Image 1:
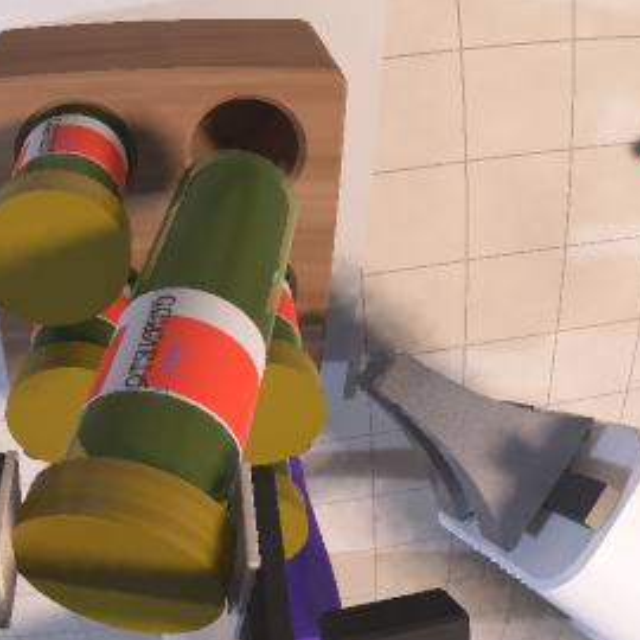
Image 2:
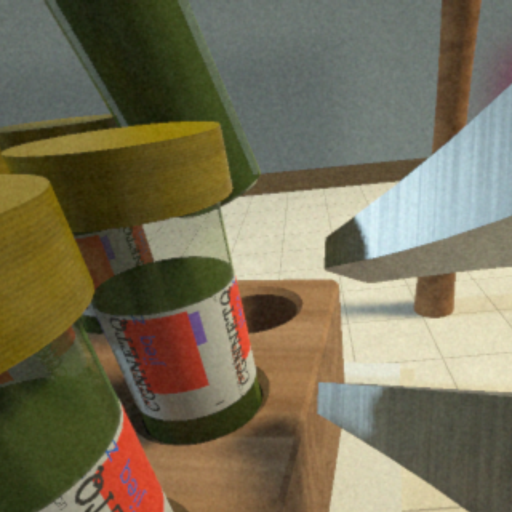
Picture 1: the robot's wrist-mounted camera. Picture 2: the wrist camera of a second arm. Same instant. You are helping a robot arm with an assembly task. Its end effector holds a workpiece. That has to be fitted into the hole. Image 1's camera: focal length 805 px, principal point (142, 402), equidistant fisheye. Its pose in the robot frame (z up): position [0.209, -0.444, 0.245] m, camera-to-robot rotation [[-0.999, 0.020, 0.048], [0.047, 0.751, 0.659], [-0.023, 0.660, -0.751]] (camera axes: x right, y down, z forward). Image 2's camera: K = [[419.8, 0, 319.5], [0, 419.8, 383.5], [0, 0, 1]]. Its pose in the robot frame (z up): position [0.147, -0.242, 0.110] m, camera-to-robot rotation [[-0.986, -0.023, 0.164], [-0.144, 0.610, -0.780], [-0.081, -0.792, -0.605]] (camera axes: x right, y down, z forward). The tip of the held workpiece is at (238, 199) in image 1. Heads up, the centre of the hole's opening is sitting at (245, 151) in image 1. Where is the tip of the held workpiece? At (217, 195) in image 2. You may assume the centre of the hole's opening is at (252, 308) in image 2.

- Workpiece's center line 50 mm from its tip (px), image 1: (188, 354)
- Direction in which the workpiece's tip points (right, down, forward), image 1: [0.26, -0.73, 0.63]
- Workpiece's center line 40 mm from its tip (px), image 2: (126, 16)
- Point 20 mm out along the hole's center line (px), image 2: (239, 246)
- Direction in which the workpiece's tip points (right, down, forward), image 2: [0.34, 0.69, 0.64]
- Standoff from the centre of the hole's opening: 33.4 mm
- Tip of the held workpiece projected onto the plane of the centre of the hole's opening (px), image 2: (240, 304)
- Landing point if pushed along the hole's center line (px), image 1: (228, 142)
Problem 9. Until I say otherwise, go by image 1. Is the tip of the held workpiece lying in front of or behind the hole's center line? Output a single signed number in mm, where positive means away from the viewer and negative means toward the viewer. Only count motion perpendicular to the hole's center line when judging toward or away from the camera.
-3.5
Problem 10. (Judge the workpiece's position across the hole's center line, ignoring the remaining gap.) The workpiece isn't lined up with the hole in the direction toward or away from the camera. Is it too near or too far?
Too near
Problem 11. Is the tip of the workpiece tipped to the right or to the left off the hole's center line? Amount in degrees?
Right, 16 deg
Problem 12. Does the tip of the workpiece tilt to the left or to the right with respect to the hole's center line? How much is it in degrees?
Right, 16 deg
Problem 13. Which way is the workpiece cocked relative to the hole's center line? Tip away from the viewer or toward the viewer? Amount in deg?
Toward, 5 deg
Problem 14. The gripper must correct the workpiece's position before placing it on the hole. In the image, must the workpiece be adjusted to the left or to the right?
To the right
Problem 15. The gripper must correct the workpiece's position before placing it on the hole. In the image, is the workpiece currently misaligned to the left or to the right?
To the left
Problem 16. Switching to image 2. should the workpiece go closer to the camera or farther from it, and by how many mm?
closer to the camera, 4.2 mm
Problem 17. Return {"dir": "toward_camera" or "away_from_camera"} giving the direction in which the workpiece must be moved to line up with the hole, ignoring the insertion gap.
{"dir": "toward_camera"}
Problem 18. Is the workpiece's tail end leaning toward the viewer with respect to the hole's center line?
Yes
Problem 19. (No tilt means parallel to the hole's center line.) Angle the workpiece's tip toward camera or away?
toward
